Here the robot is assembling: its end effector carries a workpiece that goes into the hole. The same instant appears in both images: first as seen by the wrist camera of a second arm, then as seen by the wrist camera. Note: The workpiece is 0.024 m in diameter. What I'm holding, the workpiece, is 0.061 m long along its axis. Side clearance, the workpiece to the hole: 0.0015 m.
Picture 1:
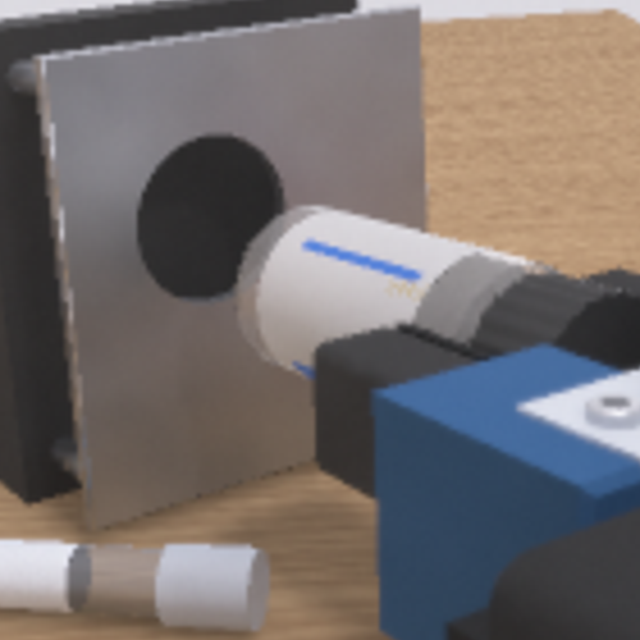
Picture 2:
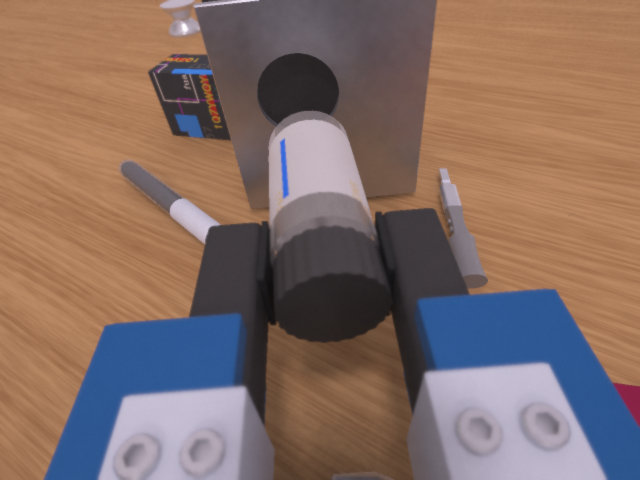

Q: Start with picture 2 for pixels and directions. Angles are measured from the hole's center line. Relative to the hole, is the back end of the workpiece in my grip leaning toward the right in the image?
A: Yes

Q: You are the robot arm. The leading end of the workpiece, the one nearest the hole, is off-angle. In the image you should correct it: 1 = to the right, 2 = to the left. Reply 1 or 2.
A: 1

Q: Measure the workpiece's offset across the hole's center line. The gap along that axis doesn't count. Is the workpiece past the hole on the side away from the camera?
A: Yes

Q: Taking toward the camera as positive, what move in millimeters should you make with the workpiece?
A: 6.4 mm

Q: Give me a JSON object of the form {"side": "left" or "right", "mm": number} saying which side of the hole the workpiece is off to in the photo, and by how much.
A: {"side": "right", "mm": 2.5}

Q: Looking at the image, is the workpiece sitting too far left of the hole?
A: No

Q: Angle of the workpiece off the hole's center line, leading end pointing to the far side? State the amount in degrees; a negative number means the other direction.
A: 0
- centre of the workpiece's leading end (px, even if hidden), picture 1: x=295, y=283
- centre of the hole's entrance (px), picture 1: x=213, y=220
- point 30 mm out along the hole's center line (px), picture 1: x=321, y=257
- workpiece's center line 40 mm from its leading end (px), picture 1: x=482, y=346
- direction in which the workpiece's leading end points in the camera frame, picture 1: [-0.59, -0.20, 0.78]
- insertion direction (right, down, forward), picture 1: [-0.55, -0.21, 0.81]
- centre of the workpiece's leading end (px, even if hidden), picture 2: x=308, y=145
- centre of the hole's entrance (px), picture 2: x=298, y=96
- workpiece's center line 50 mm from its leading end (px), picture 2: x=327, y=269
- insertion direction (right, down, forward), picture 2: [-0.05, -0.71, 0.71]
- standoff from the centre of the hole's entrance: 19.6 mm
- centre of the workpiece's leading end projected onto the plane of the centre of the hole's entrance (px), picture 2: x=306, y=114
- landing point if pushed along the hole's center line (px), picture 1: x=227, y=258

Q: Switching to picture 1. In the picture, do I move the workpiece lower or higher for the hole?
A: Move it higher in the picture.
